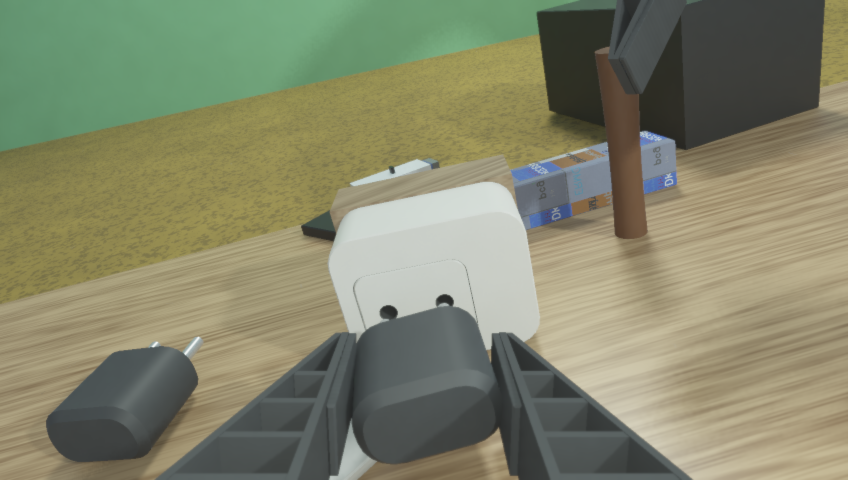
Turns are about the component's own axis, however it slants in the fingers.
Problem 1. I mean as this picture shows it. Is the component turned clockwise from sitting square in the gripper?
no
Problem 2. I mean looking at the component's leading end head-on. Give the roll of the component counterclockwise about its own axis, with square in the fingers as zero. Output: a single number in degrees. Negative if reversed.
-15
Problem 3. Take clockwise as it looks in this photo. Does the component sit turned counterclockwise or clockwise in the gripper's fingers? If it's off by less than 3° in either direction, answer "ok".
counterclockwise
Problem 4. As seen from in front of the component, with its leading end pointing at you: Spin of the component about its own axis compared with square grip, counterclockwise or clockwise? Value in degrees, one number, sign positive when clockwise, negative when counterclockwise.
15
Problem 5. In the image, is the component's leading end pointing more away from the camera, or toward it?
away
